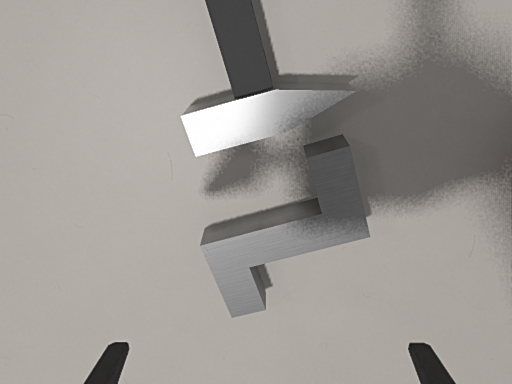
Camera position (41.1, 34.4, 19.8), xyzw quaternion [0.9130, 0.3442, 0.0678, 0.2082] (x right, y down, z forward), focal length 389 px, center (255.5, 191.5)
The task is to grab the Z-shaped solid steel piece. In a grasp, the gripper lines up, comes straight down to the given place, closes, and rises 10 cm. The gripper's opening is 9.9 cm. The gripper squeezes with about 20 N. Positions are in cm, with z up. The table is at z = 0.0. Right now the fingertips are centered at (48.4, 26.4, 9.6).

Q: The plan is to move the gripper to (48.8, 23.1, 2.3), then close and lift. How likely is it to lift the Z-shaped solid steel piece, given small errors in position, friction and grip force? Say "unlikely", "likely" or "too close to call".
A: unlikely

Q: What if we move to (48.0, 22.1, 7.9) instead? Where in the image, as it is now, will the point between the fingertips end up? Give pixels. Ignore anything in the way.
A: (193, 364)

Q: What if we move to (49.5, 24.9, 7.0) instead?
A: (261, 330)
